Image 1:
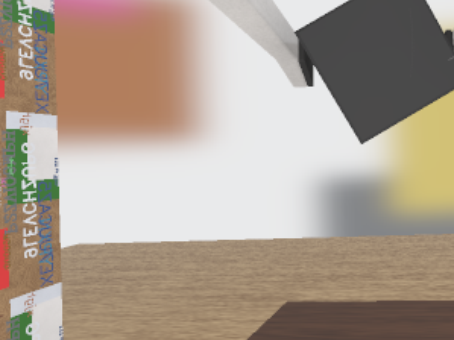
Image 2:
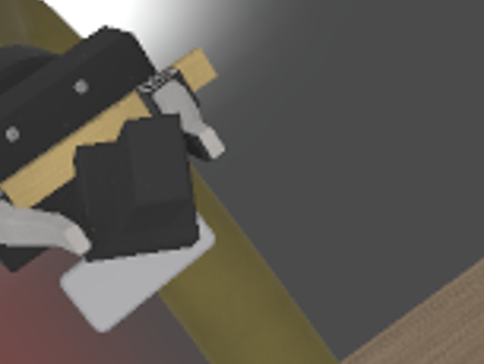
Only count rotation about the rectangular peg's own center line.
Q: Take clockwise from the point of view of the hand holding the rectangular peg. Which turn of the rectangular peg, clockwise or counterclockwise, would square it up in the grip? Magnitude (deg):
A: Clockwise, 28°
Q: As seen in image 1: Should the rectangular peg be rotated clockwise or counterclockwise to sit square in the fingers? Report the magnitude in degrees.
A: Clockwise, 28°
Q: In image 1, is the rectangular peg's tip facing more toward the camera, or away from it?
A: Away
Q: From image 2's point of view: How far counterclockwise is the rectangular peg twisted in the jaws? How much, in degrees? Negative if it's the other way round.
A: -28
